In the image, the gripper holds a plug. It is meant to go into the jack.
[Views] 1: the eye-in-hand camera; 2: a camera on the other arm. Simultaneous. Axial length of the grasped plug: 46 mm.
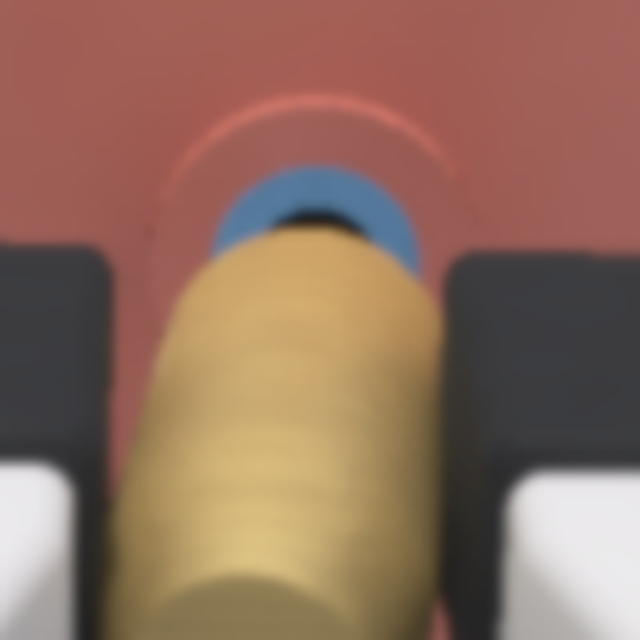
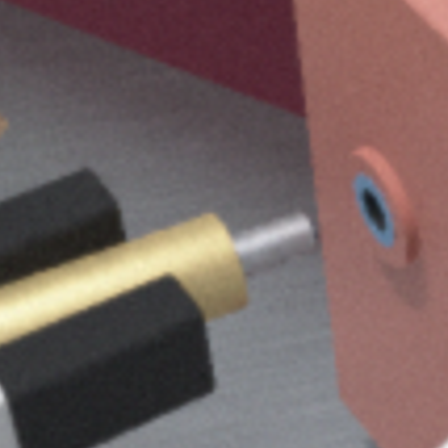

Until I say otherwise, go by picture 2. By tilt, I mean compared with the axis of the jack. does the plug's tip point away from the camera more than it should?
no
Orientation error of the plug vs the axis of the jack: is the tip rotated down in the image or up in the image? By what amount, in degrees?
4° down
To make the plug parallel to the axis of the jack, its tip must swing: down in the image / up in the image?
up
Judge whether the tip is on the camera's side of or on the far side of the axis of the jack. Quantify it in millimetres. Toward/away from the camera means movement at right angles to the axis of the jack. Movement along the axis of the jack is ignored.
1 mm to the camera's side
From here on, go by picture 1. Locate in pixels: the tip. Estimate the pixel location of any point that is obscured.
(320, 295)
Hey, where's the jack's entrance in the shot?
(315, 267)
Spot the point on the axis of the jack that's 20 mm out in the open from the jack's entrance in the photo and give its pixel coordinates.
(329, 400)
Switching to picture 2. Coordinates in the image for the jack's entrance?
(374, 210)
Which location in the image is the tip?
(313, 229)
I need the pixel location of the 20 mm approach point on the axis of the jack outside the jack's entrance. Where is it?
(228, 274)
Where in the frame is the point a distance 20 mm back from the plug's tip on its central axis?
(155, 287)
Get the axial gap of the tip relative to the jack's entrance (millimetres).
8
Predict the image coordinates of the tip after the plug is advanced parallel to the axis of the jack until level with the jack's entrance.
(373, 203)
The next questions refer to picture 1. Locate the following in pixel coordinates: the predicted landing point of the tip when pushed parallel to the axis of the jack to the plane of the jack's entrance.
(314, 244)
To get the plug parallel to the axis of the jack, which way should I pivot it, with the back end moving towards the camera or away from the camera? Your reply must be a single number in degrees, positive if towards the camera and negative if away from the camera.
-1
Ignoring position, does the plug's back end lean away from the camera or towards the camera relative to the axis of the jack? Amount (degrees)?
1° towards
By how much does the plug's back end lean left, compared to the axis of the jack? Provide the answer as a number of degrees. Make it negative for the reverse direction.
5
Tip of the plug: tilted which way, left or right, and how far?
5° to the right
